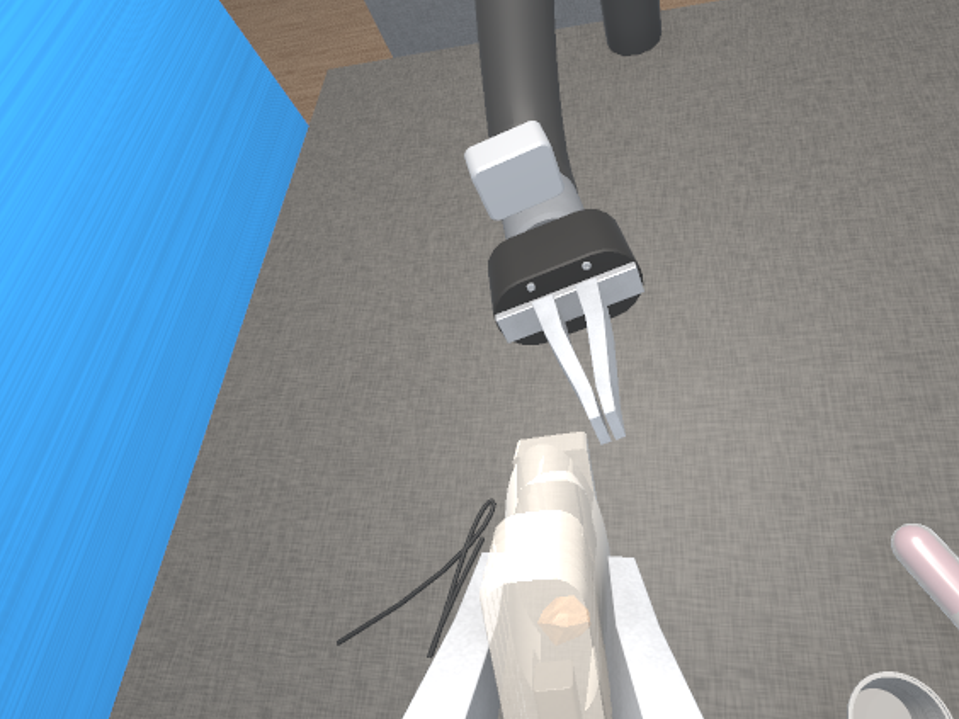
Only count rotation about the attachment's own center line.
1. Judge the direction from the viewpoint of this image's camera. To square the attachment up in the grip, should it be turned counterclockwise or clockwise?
clockwise
